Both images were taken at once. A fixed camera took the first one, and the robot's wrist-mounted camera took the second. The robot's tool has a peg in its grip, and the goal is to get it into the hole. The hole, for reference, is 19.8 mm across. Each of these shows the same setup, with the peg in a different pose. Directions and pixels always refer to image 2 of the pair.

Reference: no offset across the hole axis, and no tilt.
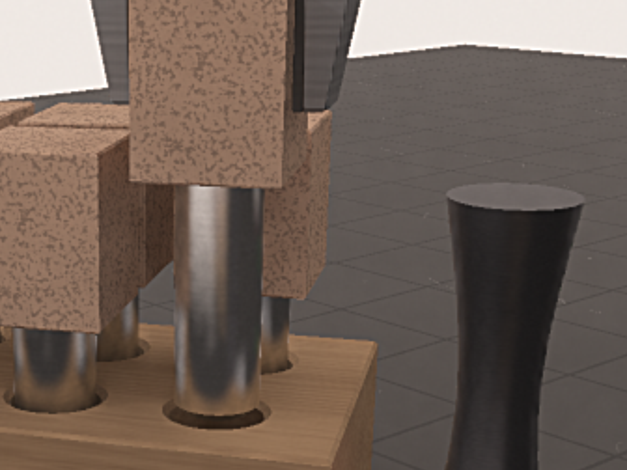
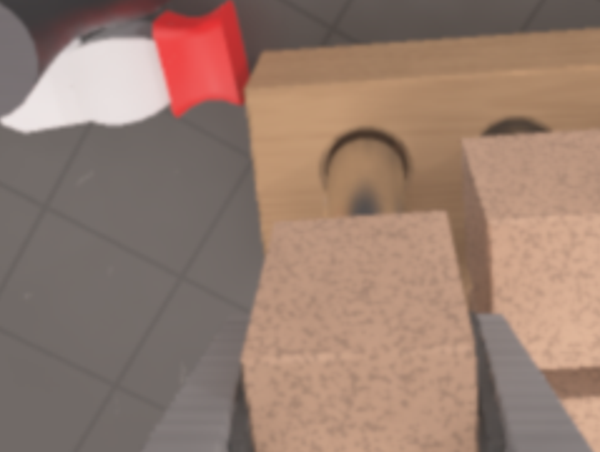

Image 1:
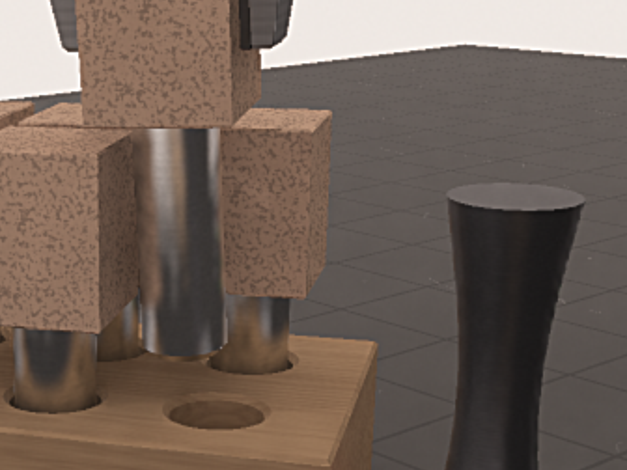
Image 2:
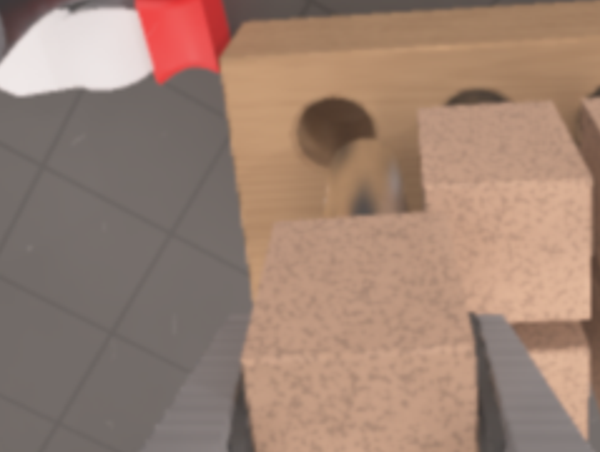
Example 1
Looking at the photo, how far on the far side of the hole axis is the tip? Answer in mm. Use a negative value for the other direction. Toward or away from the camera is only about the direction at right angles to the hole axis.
2.7
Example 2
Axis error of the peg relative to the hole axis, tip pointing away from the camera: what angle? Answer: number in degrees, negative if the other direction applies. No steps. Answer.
3
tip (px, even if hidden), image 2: (366, 170)

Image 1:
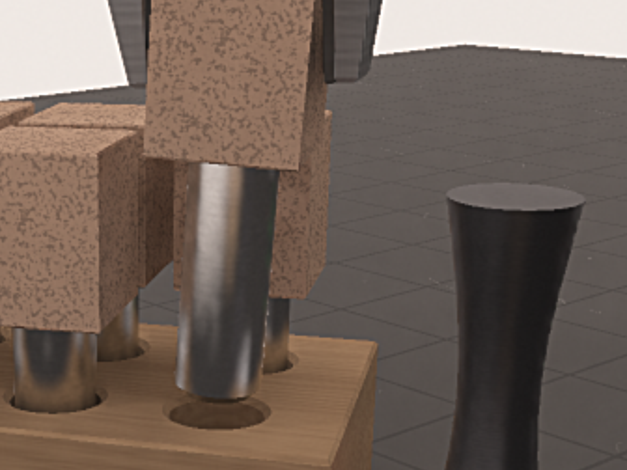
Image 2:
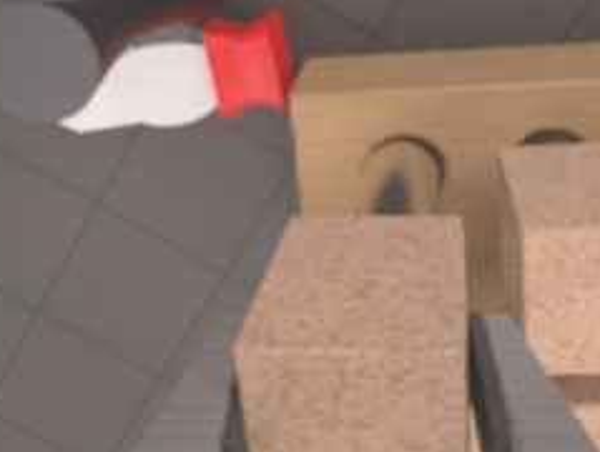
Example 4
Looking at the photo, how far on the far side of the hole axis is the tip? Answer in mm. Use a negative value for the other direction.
-2.9
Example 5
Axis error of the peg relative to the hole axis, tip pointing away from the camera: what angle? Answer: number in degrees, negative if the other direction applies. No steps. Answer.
0
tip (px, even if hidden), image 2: (401, 173)

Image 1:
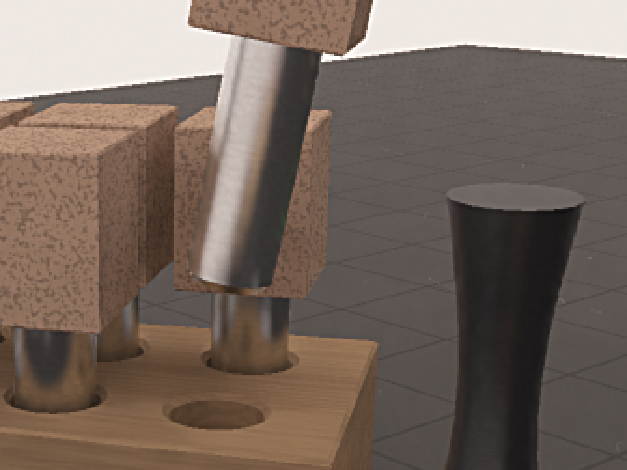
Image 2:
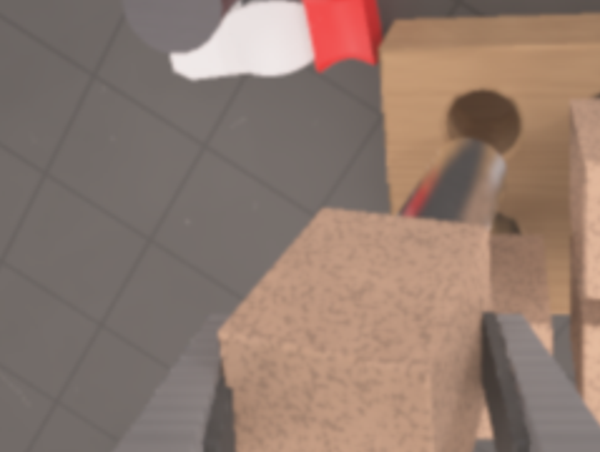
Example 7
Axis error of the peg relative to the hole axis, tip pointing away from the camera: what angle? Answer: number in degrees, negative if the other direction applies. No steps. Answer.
-1
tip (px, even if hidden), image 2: (471, 170)

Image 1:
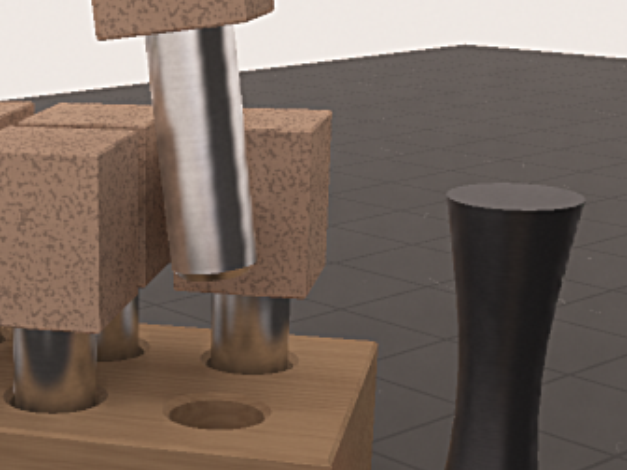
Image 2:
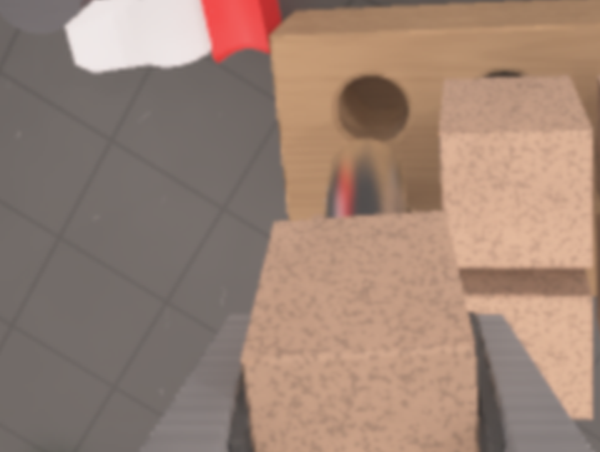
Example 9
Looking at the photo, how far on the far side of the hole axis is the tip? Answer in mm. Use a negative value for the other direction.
3.9
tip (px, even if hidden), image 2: (366, 170)
